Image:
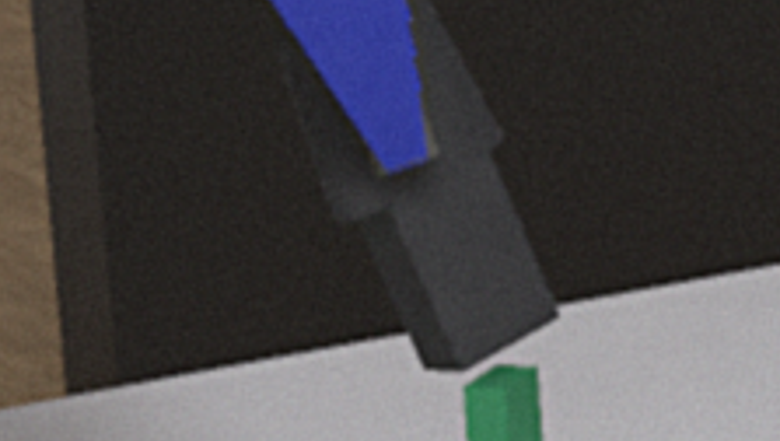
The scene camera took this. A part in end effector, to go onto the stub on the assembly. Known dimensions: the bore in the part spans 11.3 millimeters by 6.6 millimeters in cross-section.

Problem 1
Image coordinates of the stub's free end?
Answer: x=500, y=376
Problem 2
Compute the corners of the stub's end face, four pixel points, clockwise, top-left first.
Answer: x=462, y=386, x=495, y=363, x=538, y=366, x=505, y=389
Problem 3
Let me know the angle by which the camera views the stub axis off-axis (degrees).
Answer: 74
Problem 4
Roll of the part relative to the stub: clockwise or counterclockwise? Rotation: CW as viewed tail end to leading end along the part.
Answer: Clockwise
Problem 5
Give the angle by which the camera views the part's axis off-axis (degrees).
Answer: 77
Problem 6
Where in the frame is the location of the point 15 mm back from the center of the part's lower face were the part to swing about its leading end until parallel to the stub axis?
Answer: x=484, y=228
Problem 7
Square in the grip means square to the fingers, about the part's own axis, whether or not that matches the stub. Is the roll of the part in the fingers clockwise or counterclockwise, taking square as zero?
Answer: Counterclockwise
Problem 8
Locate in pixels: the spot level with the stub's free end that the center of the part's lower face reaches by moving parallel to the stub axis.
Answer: x=494, y=368
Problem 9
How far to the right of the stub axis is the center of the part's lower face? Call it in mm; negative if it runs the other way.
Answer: -0.7
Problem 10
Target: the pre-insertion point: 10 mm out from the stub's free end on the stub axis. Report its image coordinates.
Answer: x=495, y=298
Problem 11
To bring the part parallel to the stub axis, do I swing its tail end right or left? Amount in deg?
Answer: 19° right
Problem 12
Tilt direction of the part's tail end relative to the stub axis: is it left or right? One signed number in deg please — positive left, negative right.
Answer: 19
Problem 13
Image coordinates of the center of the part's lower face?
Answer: x=492, y=344
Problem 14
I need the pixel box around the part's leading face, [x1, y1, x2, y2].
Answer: [421, 315, 563, 374]
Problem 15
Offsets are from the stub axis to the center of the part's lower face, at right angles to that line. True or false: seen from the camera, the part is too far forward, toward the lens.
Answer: False
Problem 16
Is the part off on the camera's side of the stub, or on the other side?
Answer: the other side
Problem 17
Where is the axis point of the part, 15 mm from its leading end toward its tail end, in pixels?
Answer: x=445, y=236
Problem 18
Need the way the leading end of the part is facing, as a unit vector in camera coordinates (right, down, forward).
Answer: [0.38, 0.89, 0.24]
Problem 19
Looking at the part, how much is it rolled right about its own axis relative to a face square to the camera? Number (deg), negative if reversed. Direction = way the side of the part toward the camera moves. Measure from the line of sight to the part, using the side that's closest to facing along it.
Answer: 25
